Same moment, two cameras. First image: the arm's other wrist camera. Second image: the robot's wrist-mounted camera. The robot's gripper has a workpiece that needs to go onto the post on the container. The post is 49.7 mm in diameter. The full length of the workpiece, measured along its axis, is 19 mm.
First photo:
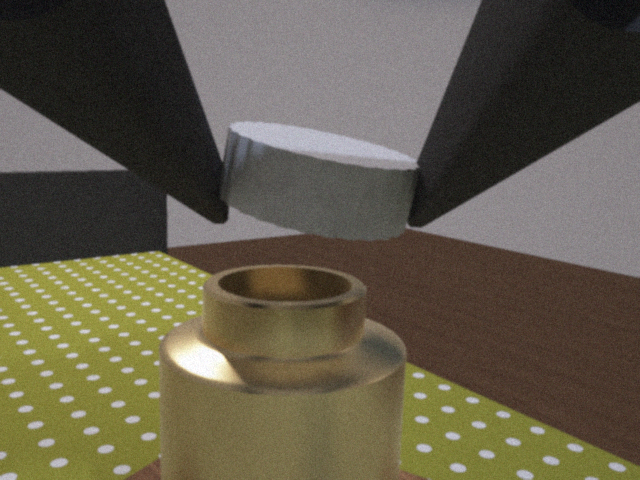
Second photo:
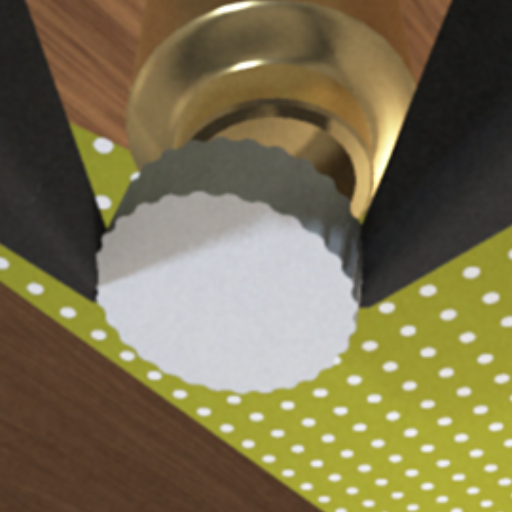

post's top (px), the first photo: (285, 282)
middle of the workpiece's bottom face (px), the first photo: (312, 207)
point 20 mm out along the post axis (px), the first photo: (286, 217)
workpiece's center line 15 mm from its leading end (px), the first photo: (322, 157)
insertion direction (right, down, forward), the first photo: [-0.03, 0.98, 0.18]
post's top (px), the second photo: (272, 186)
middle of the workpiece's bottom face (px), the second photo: (239, 245)
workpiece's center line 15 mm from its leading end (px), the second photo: (226, 290)
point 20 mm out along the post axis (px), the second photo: (272, 245)
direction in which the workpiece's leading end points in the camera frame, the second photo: [0.20, -0.69, 0.70]
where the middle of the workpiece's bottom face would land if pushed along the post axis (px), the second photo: (241, 175)
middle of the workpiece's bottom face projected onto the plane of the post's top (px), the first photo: (309, 286)

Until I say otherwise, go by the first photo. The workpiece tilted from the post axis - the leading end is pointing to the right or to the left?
left

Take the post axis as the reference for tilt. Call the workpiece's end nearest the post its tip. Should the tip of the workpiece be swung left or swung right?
It should be swung right.

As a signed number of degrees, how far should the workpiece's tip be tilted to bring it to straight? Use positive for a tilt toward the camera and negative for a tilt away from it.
+6°

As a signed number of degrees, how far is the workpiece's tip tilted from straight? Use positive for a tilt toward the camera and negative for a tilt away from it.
-6°

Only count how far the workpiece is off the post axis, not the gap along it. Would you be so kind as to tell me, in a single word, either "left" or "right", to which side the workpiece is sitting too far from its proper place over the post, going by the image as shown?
right

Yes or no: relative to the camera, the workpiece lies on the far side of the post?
No

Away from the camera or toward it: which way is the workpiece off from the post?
toward

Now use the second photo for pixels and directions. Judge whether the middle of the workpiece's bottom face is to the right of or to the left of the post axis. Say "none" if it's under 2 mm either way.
left

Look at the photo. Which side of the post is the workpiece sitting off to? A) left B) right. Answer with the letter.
A
